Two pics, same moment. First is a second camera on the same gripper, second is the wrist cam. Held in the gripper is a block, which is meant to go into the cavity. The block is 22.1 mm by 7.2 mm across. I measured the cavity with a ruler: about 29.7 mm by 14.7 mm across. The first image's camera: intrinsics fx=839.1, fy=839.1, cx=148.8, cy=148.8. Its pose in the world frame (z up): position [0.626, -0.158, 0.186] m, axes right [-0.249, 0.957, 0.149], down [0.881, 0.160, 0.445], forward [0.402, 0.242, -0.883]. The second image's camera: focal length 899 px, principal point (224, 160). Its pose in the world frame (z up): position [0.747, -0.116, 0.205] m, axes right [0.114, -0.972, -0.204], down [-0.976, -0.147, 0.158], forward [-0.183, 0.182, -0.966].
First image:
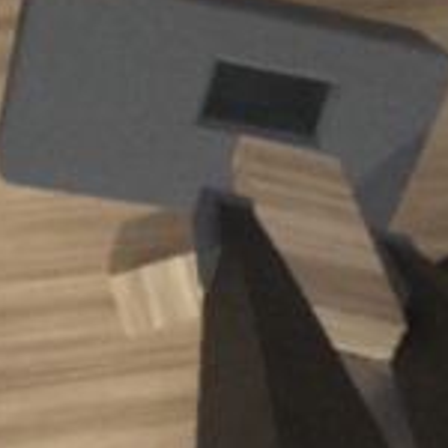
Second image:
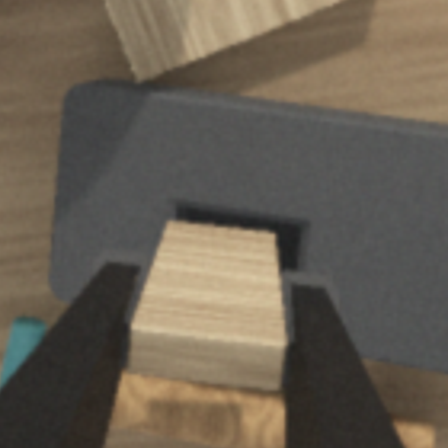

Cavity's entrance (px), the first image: (269, 103)
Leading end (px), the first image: (284, 160)
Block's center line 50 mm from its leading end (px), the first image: (320, 287)
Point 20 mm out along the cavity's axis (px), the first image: (294, 139)
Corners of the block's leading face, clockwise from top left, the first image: (241, 134), (337, 158), (326, 186), (231, 163)
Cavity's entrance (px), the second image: (233, 248)
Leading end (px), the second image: (219, 243)
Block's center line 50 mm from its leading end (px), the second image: (209, 330)
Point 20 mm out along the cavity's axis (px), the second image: (215, 272)
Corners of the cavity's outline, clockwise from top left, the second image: (174, 207), (301, 227), (293, 289), (168, 267)
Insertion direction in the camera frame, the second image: [0.20, -0.16, 0.97]
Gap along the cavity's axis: 18.8 mm
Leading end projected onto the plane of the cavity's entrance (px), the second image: (236, 223)
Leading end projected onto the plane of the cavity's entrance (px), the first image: (261, 125)
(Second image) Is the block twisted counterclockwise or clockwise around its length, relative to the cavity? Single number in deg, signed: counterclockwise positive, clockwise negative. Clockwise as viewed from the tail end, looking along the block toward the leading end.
0
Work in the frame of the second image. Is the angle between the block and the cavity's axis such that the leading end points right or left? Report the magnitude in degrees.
Left, 10°
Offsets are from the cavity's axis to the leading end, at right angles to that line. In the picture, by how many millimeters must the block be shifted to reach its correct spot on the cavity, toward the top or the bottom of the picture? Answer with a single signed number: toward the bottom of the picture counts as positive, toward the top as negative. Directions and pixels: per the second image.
+5.9 mm
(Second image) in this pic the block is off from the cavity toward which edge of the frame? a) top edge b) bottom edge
a
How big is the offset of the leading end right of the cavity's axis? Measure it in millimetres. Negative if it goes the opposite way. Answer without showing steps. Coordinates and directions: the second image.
0.7
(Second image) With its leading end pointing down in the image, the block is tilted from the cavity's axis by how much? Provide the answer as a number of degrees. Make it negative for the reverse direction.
-1
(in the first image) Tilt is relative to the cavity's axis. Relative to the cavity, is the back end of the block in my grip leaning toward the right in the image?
No
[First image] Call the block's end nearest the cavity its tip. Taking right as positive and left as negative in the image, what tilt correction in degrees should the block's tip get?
-10°
